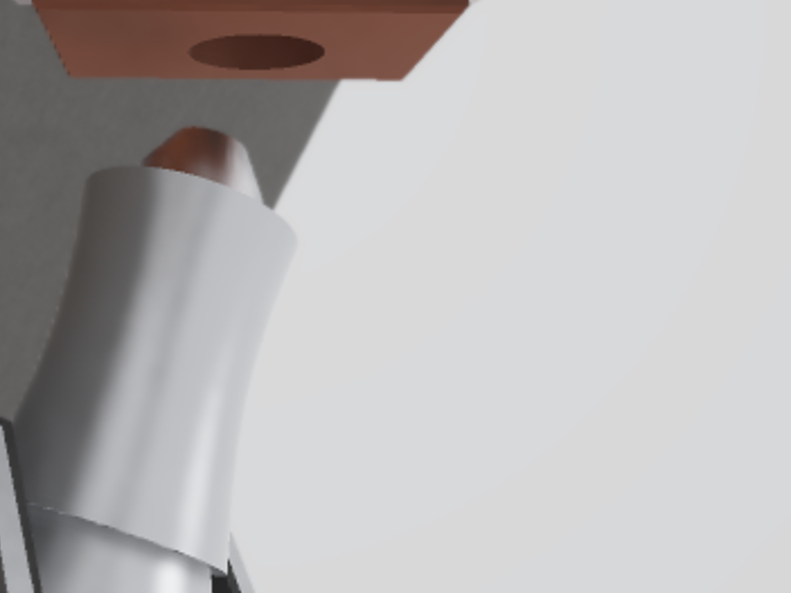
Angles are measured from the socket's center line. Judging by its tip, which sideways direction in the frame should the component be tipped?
Left
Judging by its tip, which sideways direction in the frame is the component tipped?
Right
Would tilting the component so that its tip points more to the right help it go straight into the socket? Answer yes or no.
no
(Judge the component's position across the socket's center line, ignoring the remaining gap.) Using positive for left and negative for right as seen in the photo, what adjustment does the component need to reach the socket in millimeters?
-7 mm
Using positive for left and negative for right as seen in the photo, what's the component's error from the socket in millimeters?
+7 mm
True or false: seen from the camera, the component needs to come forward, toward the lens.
True
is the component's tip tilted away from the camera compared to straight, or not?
yes
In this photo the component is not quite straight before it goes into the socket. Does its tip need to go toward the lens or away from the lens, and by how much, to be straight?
Toward the lens, 16°
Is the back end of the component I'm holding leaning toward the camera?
Yes.
